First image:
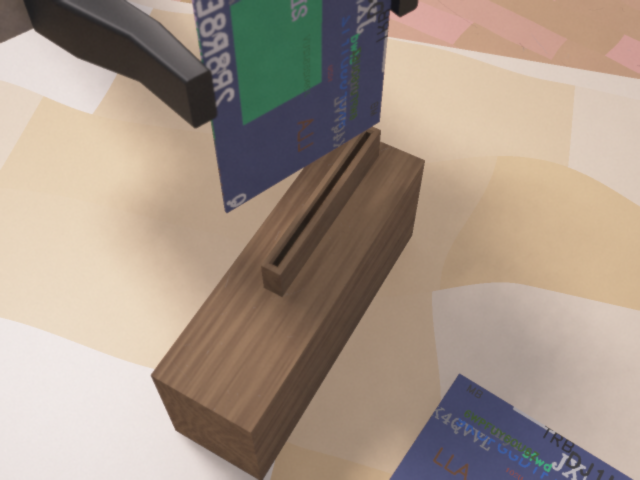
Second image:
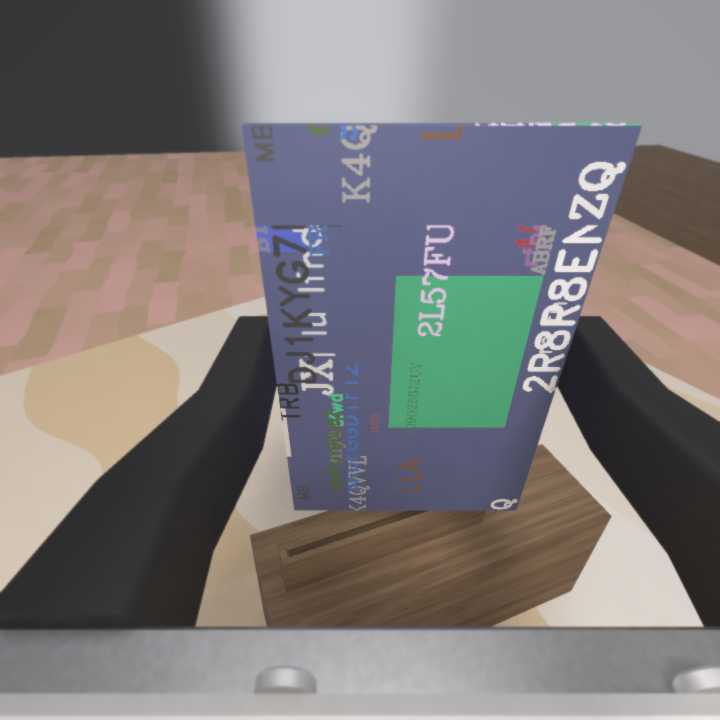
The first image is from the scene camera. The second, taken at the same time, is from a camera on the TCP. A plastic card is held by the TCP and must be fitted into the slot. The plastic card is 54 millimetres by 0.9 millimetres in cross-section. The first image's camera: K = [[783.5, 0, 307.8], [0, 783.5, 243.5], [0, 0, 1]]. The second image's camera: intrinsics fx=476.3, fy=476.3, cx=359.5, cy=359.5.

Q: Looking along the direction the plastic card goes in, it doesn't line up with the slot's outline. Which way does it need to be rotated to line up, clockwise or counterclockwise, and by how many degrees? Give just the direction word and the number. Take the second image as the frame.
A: counterclockwise 22

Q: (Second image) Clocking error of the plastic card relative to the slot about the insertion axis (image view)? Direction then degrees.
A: CW 22 deg

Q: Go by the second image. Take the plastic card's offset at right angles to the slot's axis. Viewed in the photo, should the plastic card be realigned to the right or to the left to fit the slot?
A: Left

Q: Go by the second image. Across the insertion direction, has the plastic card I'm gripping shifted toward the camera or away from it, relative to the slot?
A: It has shifted toward the camera.

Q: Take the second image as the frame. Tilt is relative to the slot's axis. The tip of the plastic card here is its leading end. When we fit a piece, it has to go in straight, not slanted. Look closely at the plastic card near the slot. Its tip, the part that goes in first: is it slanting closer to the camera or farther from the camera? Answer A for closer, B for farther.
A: B
